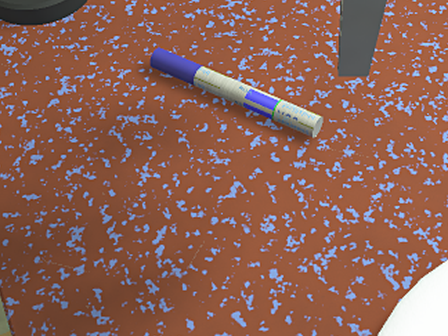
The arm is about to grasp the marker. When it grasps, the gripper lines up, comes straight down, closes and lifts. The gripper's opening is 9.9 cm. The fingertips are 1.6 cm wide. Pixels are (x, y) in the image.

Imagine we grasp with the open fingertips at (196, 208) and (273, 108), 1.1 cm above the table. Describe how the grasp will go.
A finger hits the marker on the way in.
